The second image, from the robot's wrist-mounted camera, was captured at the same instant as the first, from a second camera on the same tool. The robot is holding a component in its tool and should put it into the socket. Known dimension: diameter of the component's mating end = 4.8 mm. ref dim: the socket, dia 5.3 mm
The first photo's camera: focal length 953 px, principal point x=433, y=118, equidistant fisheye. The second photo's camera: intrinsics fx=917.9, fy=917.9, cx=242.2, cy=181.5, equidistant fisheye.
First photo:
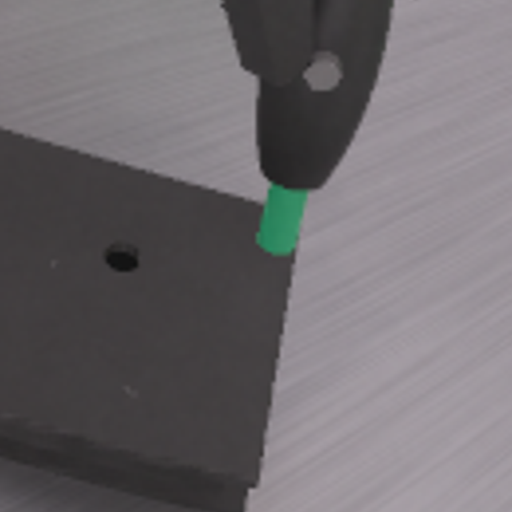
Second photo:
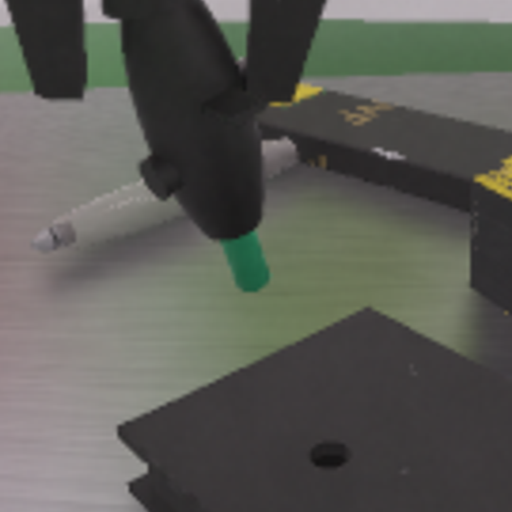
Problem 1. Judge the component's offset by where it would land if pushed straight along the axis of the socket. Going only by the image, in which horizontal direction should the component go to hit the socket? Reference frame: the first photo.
Leftward

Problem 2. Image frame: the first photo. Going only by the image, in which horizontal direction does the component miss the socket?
Rightward

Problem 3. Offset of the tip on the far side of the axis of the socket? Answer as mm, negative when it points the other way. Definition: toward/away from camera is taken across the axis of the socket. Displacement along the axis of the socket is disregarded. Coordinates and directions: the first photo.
-4.3

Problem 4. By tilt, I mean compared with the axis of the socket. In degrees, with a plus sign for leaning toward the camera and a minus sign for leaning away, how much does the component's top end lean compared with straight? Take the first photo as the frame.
-15.1°
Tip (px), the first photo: x=276, y=243
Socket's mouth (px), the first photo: x=122, y=256
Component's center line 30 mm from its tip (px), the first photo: x=331, y=21
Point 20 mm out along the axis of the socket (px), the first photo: x=139, y=157
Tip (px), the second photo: x=253, y=280
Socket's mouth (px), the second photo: x=329, y=454
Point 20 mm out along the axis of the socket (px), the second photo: x=323, y=319
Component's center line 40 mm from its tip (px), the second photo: x=160, y=10
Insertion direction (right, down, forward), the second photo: [0.09, 0.92, 0.38]
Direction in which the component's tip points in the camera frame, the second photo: [0.26, 0.80, 0.54]
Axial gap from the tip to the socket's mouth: 15.9 mm
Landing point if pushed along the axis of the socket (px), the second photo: x=262, y=378
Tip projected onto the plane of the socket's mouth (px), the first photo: x=251, y=315

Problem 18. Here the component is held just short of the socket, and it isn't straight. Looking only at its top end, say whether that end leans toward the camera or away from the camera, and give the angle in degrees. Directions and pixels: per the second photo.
Toward the camera, 11.5°

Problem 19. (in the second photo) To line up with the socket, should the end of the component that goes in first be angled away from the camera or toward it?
toward
